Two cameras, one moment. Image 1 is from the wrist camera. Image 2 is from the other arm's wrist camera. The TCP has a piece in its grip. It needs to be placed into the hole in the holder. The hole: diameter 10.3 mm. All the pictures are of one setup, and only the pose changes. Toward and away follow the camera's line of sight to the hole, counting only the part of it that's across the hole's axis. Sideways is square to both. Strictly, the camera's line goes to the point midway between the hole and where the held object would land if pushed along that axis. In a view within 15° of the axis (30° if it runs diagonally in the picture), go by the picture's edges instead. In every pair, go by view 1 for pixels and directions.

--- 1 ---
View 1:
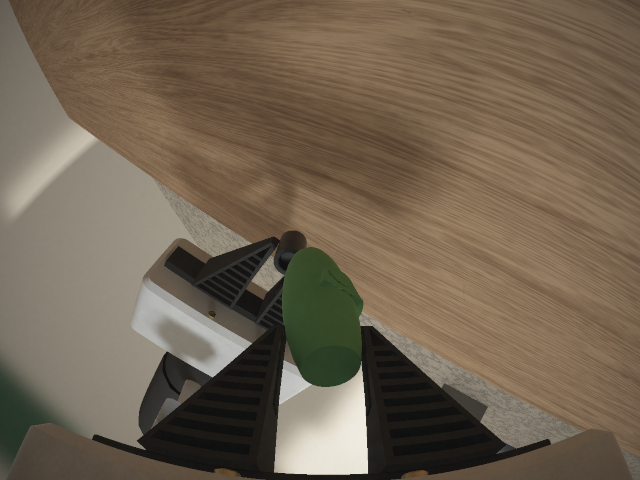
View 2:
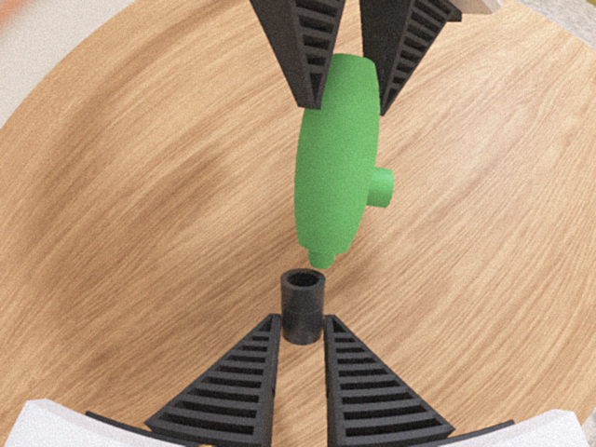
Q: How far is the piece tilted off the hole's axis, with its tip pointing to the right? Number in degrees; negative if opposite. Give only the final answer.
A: -8

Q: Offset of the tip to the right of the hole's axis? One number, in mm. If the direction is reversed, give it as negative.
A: 9.1

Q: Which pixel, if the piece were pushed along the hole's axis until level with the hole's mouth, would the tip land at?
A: (308, 256)

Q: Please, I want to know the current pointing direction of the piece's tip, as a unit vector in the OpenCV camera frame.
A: [-0.12, -0.40, 0.91]

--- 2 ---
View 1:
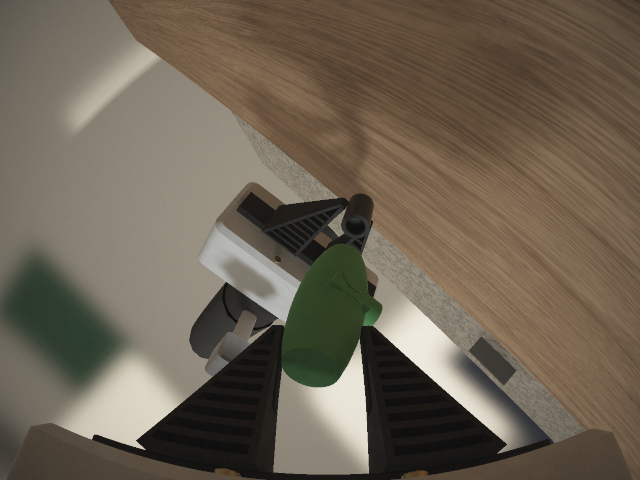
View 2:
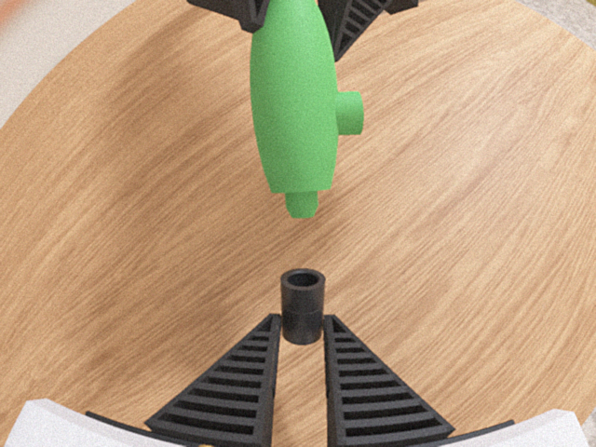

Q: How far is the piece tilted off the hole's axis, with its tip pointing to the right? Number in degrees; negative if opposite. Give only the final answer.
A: 0

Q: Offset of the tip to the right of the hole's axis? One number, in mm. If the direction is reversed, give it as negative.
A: -1.0

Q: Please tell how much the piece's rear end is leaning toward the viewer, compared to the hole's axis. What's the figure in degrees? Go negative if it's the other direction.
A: 10

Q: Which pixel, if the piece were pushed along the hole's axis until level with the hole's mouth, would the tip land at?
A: (353, 227)

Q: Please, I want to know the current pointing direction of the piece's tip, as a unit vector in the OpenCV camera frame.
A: [0.21, -0.43, 0.88]

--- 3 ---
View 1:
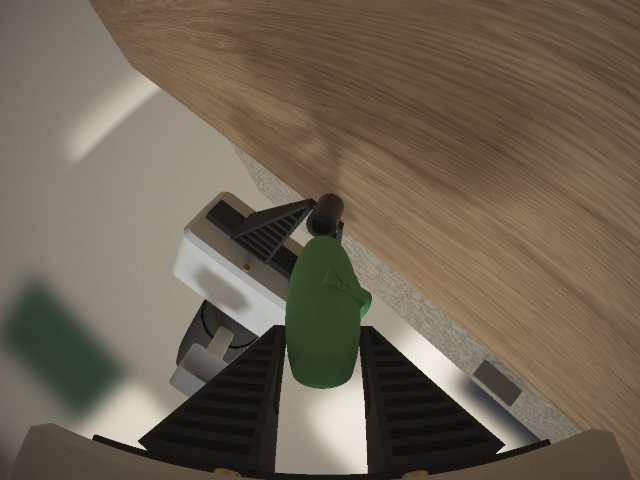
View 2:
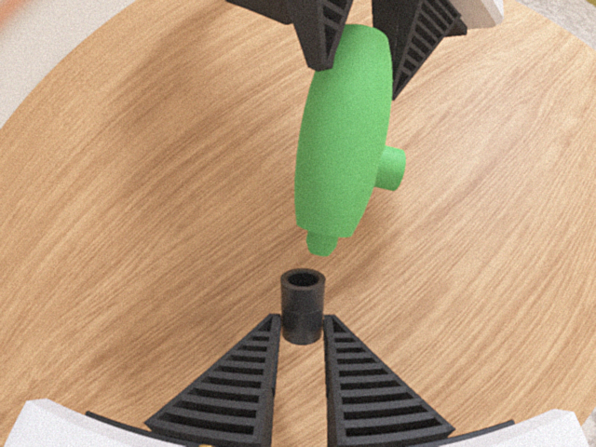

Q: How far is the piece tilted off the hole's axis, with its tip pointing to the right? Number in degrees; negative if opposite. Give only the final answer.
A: -12

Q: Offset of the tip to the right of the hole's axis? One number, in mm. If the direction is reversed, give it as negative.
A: 4.7

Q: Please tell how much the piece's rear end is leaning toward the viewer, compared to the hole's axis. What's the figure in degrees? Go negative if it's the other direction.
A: 5

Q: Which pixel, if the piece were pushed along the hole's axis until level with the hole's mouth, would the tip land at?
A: (328, 233)

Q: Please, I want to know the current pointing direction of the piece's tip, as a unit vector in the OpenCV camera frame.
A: [0.01, -0.52, 0.85]

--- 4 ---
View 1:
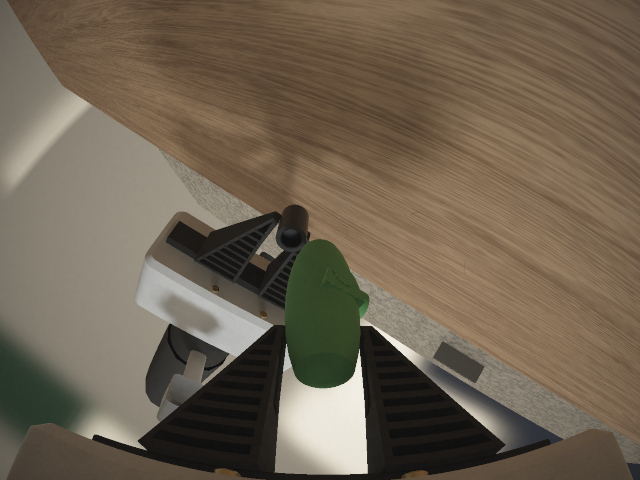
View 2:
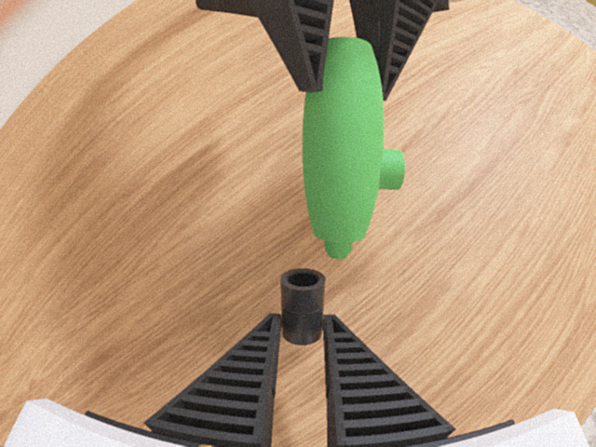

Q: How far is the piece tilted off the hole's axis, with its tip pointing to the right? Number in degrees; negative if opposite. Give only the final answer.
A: -2

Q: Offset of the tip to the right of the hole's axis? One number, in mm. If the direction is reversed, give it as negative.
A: 14.0

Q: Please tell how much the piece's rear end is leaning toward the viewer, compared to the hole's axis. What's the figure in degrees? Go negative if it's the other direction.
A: 3

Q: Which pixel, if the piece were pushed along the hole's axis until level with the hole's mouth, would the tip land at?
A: (319, 241)

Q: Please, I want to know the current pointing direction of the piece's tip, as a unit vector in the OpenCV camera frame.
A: [-0.02, -0.48, 0.88]

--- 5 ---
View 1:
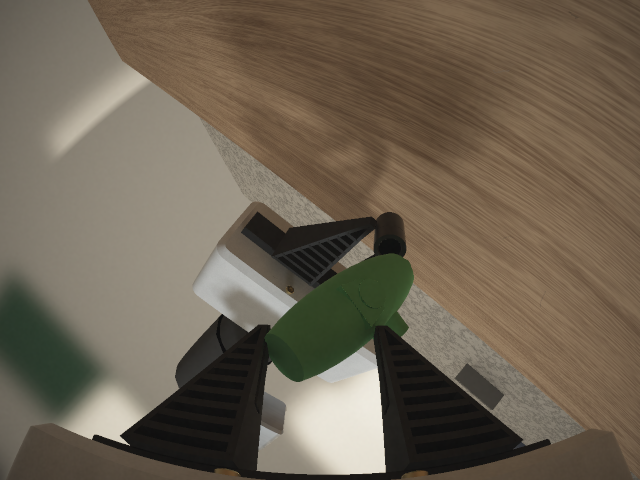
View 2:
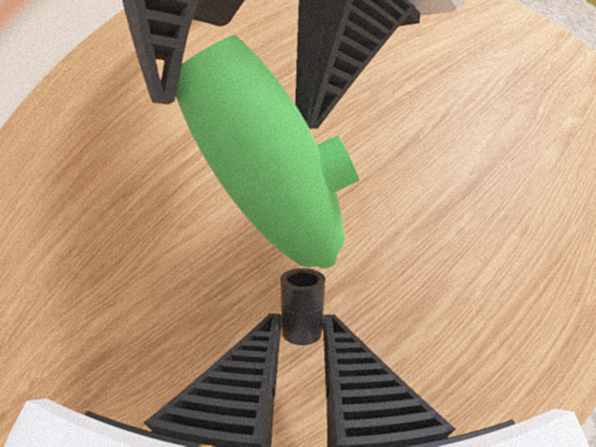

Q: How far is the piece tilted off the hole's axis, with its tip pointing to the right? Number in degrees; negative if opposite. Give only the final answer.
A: 31

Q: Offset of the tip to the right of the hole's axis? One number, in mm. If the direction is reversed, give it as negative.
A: 6.4

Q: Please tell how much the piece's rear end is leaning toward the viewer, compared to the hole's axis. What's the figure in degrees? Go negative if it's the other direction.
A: 9

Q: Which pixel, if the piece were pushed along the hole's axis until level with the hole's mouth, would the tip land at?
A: (404, 257)

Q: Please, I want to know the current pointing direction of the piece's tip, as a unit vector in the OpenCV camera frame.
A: [0.68, -0.34, 0.65]
